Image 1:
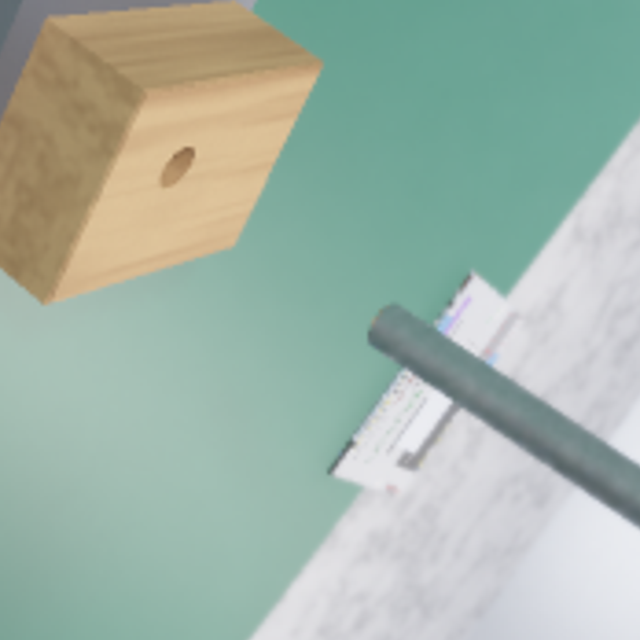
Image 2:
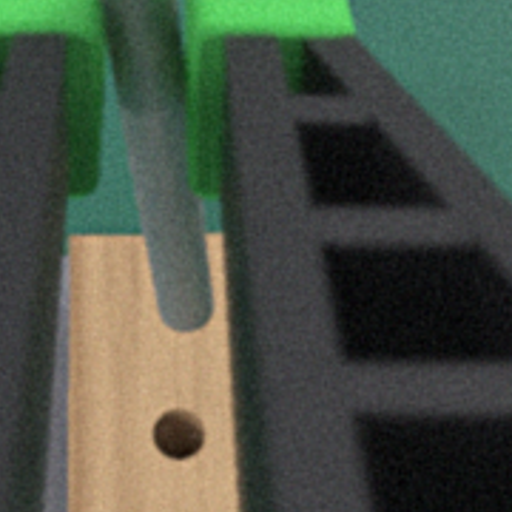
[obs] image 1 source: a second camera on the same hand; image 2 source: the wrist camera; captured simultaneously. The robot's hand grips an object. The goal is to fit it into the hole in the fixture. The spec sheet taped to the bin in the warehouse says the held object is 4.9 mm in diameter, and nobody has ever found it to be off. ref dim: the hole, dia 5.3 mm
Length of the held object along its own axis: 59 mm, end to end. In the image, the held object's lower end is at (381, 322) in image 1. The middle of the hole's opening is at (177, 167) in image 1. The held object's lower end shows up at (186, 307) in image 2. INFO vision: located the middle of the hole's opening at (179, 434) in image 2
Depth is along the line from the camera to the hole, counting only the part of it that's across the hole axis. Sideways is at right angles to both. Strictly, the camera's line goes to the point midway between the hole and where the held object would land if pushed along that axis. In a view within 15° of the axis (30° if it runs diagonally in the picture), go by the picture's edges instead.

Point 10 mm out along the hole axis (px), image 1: (247, 220)
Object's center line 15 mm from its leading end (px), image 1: (504, 405)
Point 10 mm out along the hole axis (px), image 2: (181, 392)
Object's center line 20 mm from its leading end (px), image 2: (170, 206)
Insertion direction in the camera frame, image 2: [-0.02, 0.59, 0.81]
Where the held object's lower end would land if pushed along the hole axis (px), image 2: (179, 433)
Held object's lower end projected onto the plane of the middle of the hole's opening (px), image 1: (177, 167)

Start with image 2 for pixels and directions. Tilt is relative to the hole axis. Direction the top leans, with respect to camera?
Toward the camera.

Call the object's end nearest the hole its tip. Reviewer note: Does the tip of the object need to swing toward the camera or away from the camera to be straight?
The tip needs to swing 4° toward the camera.

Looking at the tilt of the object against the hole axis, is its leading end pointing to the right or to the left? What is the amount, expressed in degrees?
Right, 5°

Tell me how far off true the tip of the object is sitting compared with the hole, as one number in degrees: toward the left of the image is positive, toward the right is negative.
-5°

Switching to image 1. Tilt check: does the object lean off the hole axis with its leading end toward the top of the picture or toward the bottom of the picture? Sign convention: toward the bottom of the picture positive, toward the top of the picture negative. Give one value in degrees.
3
